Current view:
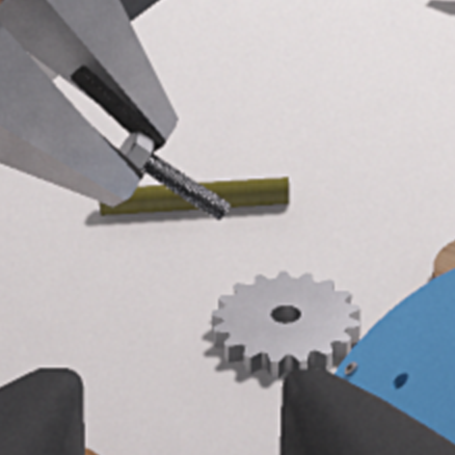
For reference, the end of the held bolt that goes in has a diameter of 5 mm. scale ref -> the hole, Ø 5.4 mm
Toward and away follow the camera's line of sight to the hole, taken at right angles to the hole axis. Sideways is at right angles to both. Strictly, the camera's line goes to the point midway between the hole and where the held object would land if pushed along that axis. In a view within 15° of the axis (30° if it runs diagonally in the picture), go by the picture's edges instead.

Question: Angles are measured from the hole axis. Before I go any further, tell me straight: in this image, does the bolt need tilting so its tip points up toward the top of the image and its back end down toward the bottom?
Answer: No
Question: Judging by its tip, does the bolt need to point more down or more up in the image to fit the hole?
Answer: down
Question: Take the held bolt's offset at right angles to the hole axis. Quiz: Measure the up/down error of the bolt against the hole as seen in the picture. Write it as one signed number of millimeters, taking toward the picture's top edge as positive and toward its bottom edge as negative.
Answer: +1 mm
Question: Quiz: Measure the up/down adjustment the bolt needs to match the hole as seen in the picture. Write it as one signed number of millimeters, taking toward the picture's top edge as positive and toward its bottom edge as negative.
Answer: -1 mm
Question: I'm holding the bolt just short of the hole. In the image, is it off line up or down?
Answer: up
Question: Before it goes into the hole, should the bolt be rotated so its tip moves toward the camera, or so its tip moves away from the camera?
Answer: It should be rotated so its tip moves toward the camera.
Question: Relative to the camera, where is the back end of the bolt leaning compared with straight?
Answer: Toward the camera
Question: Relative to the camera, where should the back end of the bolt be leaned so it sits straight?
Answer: Away from the camera
